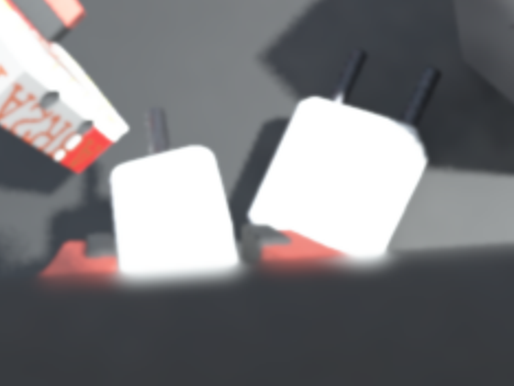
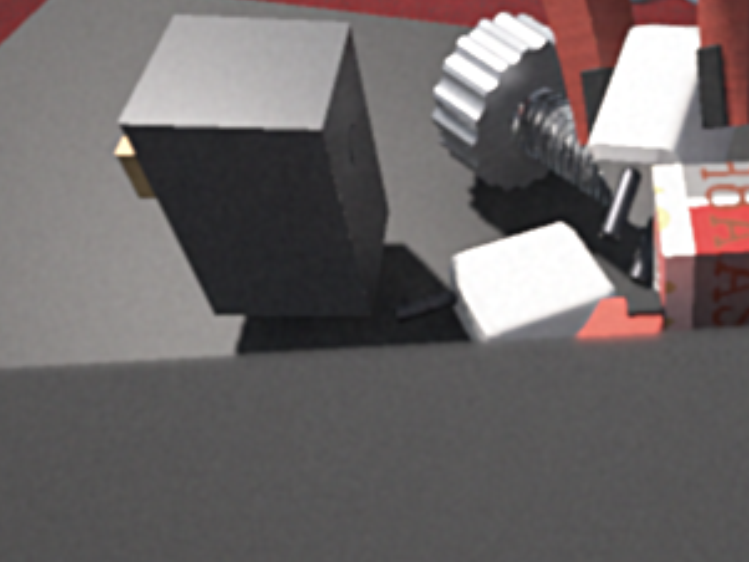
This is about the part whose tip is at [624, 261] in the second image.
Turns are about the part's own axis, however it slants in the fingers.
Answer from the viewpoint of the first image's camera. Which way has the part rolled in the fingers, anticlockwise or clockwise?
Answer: anticlockwise
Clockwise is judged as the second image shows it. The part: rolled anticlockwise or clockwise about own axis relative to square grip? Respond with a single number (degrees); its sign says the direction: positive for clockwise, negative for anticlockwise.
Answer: 15.0
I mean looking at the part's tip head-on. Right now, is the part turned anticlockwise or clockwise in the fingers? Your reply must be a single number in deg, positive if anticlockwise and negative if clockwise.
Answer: -15.0
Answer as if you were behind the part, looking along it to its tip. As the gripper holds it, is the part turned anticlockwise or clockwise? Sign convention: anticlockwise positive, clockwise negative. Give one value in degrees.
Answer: 15.0
